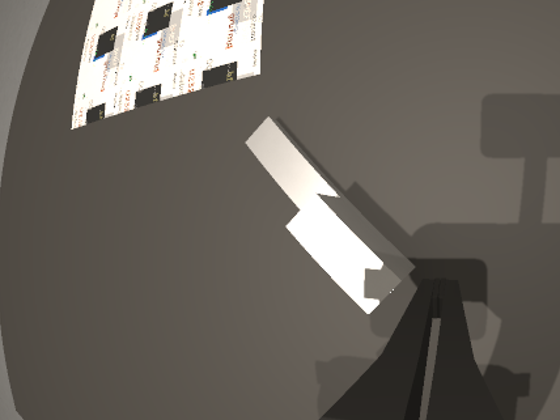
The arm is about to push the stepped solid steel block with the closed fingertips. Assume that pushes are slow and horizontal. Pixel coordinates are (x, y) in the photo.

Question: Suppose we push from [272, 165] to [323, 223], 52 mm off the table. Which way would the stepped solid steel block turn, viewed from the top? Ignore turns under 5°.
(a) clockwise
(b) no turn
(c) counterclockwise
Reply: b
